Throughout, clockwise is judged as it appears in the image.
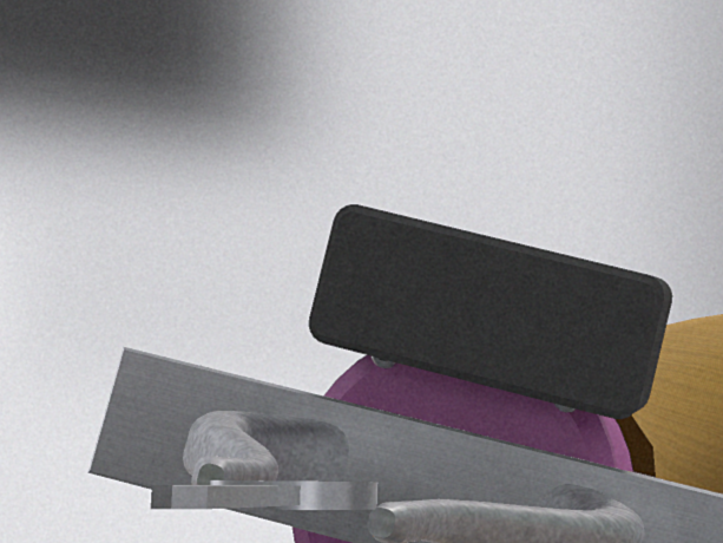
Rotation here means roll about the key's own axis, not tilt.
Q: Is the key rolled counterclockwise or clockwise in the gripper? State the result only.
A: Counterclockwise
